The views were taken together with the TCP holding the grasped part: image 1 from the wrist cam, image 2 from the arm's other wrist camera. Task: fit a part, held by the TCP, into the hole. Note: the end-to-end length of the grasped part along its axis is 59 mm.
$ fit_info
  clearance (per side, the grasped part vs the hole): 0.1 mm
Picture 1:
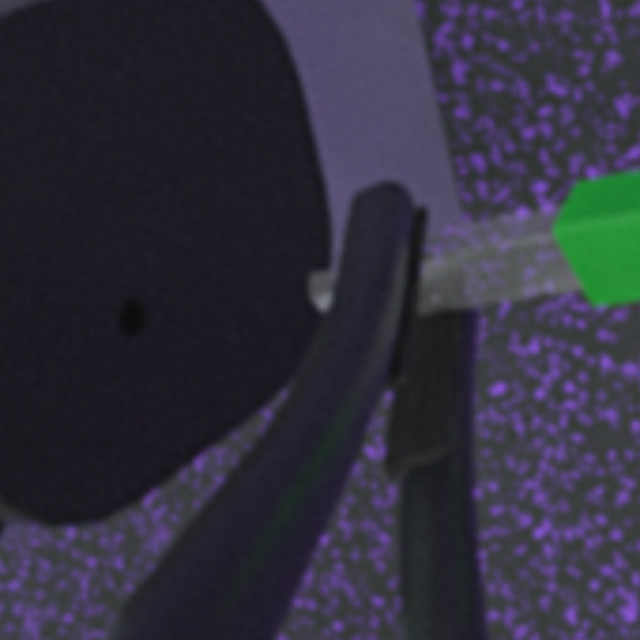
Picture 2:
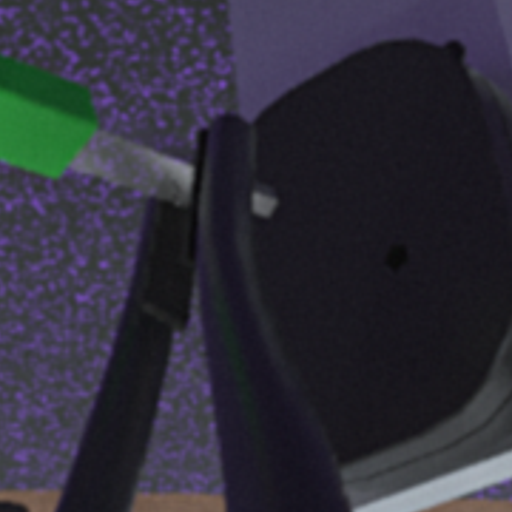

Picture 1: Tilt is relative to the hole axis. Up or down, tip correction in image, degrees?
Up 7°
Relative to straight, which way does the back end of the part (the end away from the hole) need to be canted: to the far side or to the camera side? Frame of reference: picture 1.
Far side
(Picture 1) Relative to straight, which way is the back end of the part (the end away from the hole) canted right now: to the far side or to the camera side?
Camera side
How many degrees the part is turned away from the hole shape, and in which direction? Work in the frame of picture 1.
17° counterclockwise
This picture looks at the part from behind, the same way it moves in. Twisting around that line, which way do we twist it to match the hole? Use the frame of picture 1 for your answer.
Clockwise.
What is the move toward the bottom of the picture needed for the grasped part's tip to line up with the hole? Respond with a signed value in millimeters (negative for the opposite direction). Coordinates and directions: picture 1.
2.3
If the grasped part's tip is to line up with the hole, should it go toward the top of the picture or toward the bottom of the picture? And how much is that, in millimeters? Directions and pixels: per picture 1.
2.3 mm down
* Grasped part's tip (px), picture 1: (321, 290)
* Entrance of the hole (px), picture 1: (132, 317)
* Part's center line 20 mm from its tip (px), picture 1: (498, 259)
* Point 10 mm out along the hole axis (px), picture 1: (209, 316)
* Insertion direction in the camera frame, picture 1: [-0.86, 0.10, 0.49]
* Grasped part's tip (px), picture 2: (267, 203)
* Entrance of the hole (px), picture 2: (396, 256)
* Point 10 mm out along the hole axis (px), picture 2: (351, 234)
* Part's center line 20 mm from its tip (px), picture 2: (137, 156)
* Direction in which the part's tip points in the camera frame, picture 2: [0.73, 0.38, 0.57]
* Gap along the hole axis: 23.8 mm
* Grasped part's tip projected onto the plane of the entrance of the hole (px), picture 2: (382, 260)
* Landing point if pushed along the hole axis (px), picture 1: (130, 294)
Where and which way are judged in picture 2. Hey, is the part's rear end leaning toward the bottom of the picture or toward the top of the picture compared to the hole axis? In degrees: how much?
5° down
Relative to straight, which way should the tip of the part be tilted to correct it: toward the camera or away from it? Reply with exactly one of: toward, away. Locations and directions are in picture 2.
away
